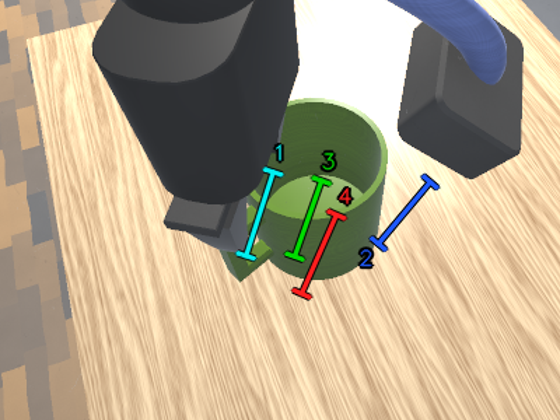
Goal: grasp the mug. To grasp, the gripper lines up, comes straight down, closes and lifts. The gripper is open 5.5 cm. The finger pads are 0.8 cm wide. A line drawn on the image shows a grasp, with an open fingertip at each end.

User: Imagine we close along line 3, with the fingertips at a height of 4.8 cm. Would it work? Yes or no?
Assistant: Yes
